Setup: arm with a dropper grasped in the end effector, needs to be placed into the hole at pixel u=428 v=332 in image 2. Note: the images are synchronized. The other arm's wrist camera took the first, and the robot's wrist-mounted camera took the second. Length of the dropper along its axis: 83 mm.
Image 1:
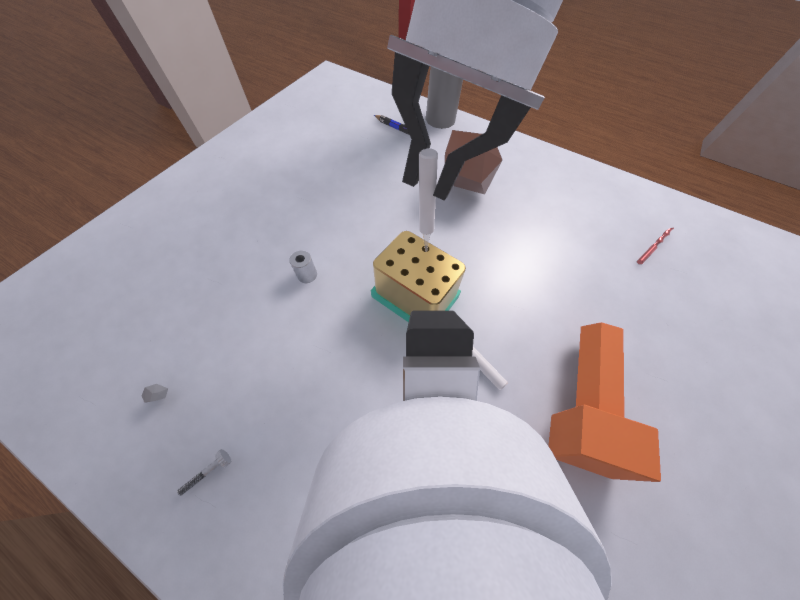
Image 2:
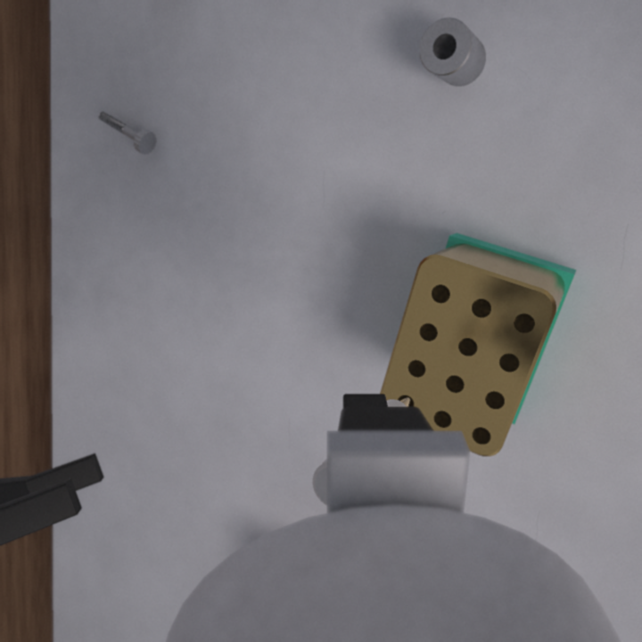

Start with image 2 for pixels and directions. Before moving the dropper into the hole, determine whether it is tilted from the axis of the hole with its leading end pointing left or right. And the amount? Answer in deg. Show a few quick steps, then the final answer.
Leading end at [407, 399]
10 mm back along its center line: [402, 406]
If it were straight, that would be at [399, 409]
The difference has a component of 2.9 px right
At about 2.8 px/mm, that's 2.9 / 2.8 = 1.0 mm
Its tail end leans asin(1.0 / 10) = 6° that way, so its leading end points left
So: 6 degrees left
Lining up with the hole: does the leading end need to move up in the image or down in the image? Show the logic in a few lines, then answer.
Leading end at [407, 399], hole at [428, 332]
Gap along the axis ≈ 35.9 mm
Pushed straight in, it lands at [434, 370]
Its miss has a component of 37.4 px down in the image
Scale that way ≈ 2.31 px/mm
Offset = 37.4 / 2.31 = 16.2 mm
So: up
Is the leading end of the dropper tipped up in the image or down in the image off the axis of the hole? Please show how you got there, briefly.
Leading end at [407, 399]
10 mm back along its center line: [402, 406]
If it were straight, that would be at [399, 409]
The difference has a component of 3.1 px up in the image
At about 2.7 px/mm, that's 3.1 / 2.7 = 1.1 mm
Its tail end leans asin(1.1 / 10) = 6° that way, so its leading end points down in the image
So: down
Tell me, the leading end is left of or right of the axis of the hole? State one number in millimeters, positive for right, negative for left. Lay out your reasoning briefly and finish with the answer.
Leading end at [407, 399], hole at [428, 332]
Gap along the axis ≈ 35.9 mm
Pushed straight in, it lands at [434, 370]
Its miss has a component of 7.7 px right
Scale that way ≈ 2.37 px/mm
Offset = 7.7 / 2.37 = 3.2 mm
So: 3.2
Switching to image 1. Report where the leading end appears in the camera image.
[426, 251]
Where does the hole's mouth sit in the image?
[404, 272]
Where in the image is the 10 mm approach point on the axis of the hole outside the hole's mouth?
[405, 266]
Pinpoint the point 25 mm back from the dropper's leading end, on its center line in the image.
[426, 227]
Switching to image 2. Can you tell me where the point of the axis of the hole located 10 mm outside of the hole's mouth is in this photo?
[421, 338]
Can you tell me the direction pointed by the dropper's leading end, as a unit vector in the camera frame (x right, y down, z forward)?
[0.33, -0.12, 0.94]
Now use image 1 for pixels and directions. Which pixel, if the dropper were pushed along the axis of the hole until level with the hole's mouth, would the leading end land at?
[422, 275]
